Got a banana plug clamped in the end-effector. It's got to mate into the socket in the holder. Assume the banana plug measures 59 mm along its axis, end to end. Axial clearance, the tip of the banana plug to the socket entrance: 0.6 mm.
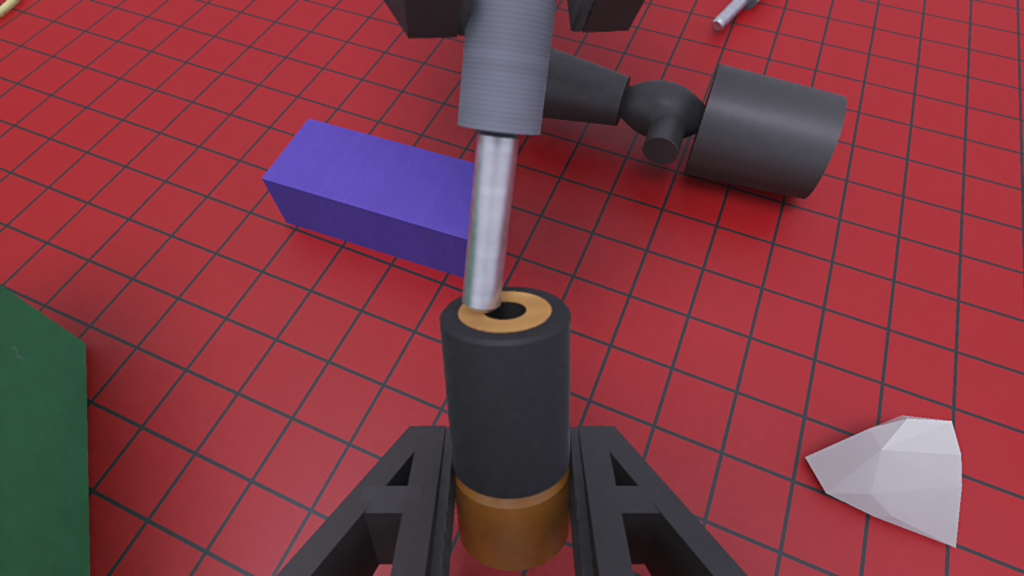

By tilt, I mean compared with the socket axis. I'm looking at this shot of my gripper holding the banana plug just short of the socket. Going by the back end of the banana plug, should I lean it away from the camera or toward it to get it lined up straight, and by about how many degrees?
Toward the camera, 4°
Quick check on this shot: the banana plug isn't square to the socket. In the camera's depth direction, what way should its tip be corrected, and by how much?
Away from the camera, 4°
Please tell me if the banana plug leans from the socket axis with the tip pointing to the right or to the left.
Left
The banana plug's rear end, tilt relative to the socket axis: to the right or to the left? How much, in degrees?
Right, 9 deg
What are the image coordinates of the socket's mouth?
(504, 310)
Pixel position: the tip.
(480, 307)
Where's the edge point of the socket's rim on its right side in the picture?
(526, 309)
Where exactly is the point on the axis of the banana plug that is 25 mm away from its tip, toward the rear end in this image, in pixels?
(507, 49)
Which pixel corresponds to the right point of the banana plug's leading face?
(493, 309)
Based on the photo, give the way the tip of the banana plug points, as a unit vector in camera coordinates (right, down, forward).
[-0.11, 0.94, 0.32]
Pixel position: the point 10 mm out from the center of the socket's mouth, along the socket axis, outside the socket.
(500, 218)
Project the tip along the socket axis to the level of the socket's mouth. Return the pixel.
(480, 313)
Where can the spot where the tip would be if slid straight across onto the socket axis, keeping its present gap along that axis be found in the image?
(504, 305)
